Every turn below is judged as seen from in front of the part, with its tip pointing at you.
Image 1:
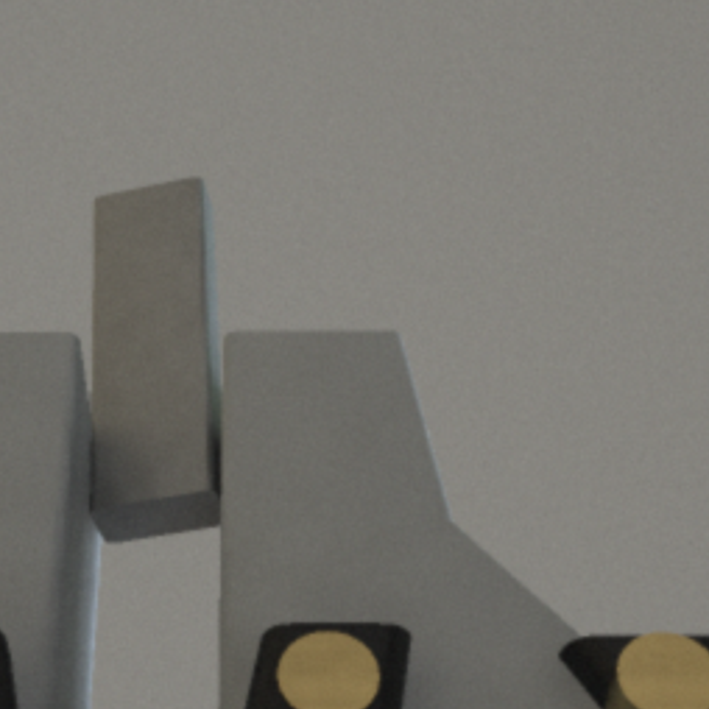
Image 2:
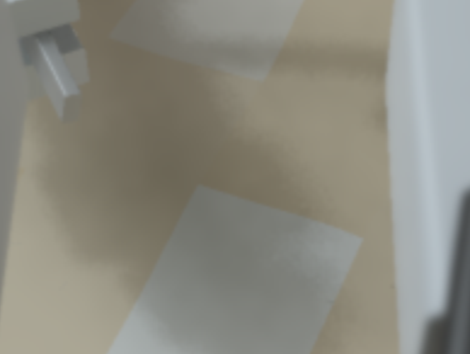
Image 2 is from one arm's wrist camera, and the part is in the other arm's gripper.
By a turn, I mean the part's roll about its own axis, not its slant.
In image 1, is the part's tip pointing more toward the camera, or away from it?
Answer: away
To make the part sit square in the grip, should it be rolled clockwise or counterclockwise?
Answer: counterclockwise
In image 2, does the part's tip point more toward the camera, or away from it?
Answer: toward
